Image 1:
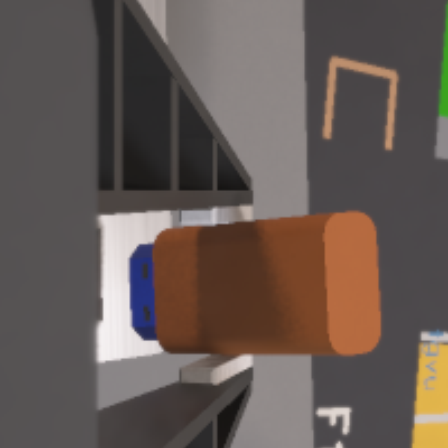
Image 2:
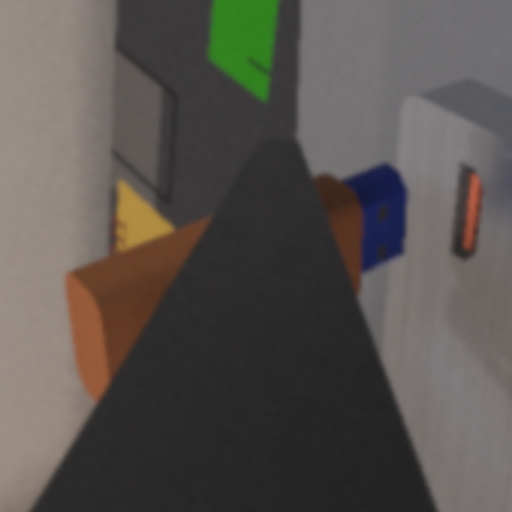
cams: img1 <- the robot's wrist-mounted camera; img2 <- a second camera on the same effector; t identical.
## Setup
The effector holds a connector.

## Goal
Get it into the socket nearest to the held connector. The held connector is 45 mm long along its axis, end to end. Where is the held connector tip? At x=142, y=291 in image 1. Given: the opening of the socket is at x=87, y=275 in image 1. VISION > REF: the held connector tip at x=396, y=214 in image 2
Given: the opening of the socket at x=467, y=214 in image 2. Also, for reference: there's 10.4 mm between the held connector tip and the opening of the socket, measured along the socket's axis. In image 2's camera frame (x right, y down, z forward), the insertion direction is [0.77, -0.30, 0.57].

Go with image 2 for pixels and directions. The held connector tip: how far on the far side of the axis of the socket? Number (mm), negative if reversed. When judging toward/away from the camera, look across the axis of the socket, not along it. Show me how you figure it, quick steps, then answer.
Image 2: leading end at x=396, y=214, socket at x=467, y=214
Image 1: leading end at x=142, y=291, socket at x=87, y=275
Let g be the gap along the axis, d the offset away from image 2's camera, and s the offset downward in image 2
s ≈ -3.5 mm
In image 2 it looks 8.4 mm out along the axis: 0.76 g + 0.65 d + 0.01 s = 8.4
In image 1 it looks 1.6 mm across the axis (down is positive): -0.75 d - 0.66 s = 1.6
Solving: g = 10.3 mm, d = 0.9 mm
So: 0.9

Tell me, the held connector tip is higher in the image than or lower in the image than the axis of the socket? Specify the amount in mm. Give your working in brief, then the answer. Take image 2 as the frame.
Leading end at x=396, y=214, socket at x=467, y=214
Gap along the axis ≈ 10.4 mm
Pushed straight in, it lands at x=453, y=192
Its miss has a component of 25.8 px toward the top of the picture
Scale that way ≈ 7.4 px/mm
Offset = 25.8 / 7.4 = 3.5 mm
So: higher, 3.5 mm

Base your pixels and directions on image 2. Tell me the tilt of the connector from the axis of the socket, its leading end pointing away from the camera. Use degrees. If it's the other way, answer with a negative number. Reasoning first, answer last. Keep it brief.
If it were straight, the connector would be seen about 52° from end-on
It's seen about 57° from end-on
Its rear end leans 57 - 52 = 5° further from the camera, so its leading end points nearer to the camera
So: -5

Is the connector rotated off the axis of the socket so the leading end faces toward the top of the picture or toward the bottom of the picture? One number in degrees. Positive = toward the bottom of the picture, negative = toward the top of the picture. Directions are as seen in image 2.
-1
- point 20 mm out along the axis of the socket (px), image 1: x=160, y=282
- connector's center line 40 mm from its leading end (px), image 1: x=325, y=284
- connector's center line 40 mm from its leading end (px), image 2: x=128, y=327
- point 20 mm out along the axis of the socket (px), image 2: x=355, y=260
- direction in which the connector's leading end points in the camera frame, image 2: [0.80, -0.34, 0.49]
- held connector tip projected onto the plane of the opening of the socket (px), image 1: x=105, y=288
